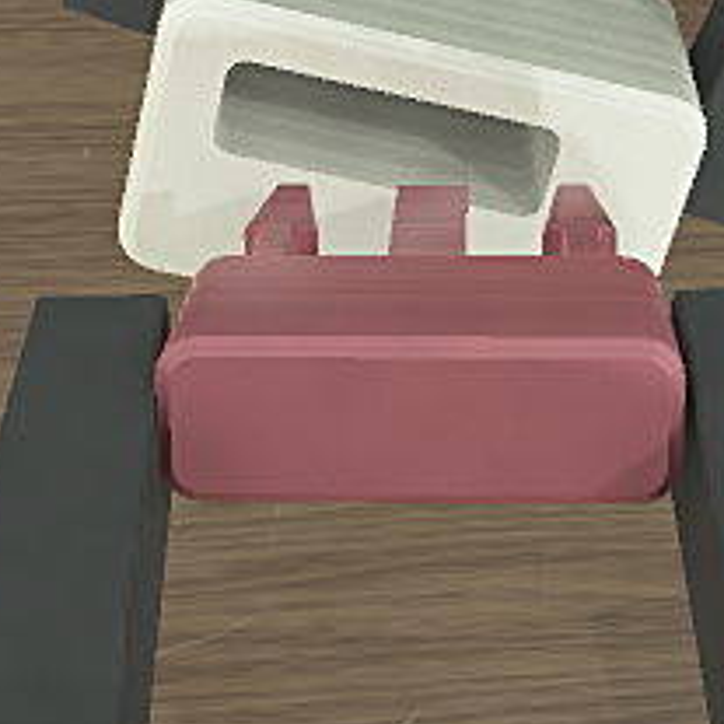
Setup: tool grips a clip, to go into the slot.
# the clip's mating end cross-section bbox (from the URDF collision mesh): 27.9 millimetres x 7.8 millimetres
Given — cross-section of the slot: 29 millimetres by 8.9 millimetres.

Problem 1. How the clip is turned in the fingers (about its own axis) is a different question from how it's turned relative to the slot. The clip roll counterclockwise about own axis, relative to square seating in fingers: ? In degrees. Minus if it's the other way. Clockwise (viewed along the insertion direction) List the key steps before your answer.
Across its tip, its midline runs from [276, 229] to [590, 230]
Square in the fingers, that would run from [276, 229] to [590, 231]
So it's rolled about 0°
Answer: 0
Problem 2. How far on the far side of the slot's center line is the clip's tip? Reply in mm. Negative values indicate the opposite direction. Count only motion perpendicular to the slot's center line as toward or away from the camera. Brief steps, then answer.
Tip at [433, 230], slot at [386, 140]
Gap along the axis ≈ 12.5 mm
Pushed straight in, it lands at [431, 156]
Its miss has a component of 15.8 px to the far side
Scale that way ≈ 10.39 px/mm
Offset = 15.8 / 10.39 = 1.5 mm
Answer: 1.5
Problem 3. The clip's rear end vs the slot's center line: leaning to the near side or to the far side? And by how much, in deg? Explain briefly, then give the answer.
If it were straight, the clip would be seen about 30° from end-on
It's seen about 16° from end-on
Its rear end leans 30 - 16 = 14° to the near side, so its tip points to the far side
Answer: 14° to the near side
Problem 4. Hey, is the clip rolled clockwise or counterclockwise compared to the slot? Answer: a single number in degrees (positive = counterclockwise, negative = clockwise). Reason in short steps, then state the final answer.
Across its tip, its midline runs from [276, 229] to [590, 230]
Matched to the slot, that would run from [280, 191] to [584, 268]
So it's rolled about 15° counterclockwise
Answer: 15
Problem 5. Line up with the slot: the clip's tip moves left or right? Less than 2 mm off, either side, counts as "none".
left
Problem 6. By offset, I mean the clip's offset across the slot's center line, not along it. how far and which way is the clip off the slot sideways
3.8 mm right
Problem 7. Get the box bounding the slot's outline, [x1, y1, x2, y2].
[208, 57, 565, 220]
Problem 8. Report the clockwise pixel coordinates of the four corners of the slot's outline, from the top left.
[229, 57], [565, 132], [537, 220], [208, 149]
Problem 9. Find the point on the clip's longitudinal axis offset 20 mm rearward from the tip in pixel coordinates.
[427, 309]
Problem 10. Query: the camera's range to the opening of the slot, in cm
17.1 cm
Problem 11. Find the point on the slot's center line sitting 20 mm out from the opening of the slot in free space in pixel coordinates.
[384, 262]
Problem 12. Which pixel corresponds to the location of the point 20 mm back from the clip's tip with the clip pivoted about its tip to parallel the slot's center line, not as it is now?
[436, 371]
